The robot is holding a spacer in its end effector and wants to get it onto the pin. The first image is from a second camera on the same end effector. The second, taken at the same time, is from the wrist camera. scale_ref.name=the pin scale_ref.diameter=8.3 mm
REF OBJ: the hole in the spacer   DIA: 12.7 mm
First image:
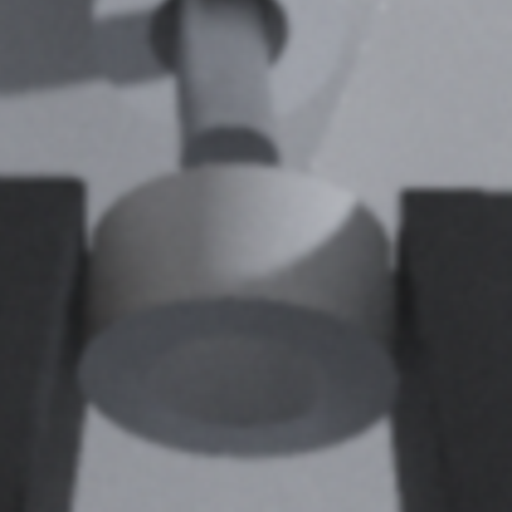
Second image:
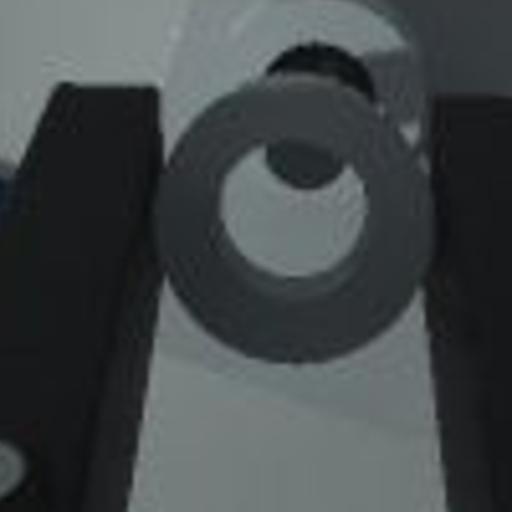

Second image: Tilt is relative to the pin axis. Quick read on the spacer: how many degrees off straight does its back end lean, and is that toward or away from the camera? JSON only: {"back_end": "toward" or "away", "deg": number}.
{"back_end": "toward", "deg": 13}

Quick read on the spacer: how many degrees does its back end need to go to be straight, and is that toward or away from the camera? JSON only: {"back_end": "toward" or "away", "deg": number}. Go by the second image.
{"back_end": "away", "deg": 13}

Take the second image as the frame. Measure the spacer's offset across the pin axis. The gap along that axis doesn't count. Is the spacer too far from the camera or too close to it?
Too far from the camera, by 1.4 mm.

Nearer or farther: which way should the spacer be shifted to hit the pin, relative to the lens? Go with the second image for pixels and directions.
Nearer

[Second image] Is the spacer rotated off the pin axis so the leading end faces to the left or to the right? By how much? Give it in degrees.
2° left

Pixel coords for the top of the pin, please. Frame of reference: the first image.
[229, 163]

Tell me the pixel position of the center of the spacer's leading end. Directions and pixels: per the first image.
[240, 251]

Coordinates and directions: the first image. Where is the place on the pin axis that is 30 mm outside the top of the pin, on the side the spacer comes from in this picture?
[253, 470]

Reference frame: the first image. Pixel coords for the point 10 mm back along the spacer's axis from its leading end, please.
[238, 372]

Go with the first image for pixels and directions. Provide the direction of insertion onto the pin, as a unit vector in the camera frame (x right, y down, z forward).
[-0.01, -0.55, 0.84]

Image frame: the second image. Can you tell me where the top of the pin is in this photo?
[305, 149]

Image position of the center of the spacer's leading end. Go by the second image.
[293, 203]

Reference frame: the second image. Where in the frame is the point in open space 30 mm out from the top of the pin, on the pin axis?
[277, 269]

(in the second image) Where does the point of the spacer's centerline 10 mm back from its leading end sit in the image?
[293, 219]

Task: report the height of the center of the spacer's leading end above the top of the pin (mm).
11.3

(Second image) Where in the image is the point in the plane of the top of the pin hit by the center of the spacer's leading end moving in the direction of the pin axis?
[302, 163]

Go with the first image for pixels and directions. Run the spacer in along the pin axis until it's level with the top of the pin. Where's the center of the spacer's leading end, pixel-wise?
[232, 150]

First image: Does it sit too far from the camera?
No.

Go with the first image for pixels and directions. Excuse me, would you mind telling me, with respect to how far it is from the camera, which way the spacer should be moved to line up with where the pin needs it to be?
Farther from the camera
